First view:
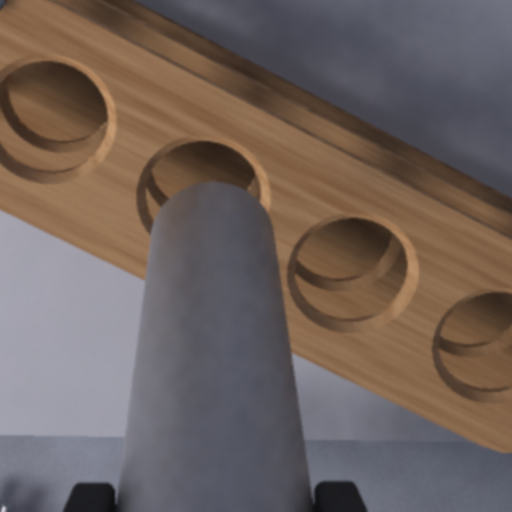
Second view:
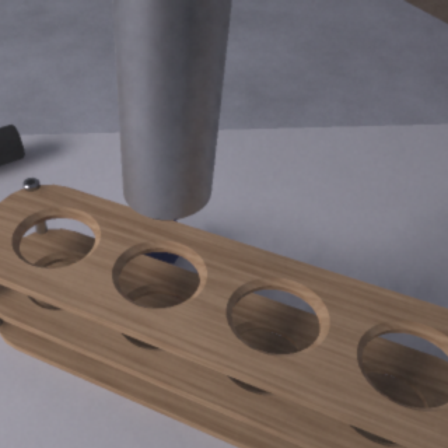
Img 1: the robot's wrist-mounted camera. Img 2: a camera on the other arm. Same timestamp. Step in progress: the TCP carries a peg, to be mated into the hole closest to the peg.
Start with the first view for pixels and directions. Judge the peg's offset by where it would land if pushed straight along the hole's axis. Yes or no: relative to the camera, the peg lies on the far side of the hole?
No
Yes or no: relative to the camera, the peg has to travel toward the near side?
No
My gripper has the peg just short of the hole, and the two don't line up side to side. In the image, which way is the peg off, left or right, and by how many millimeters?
Right, 2.0 mm
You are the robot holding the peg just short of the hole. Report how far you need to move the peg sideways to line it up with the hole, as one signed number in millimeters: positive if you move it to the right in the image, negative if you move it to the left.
-2.0 mm
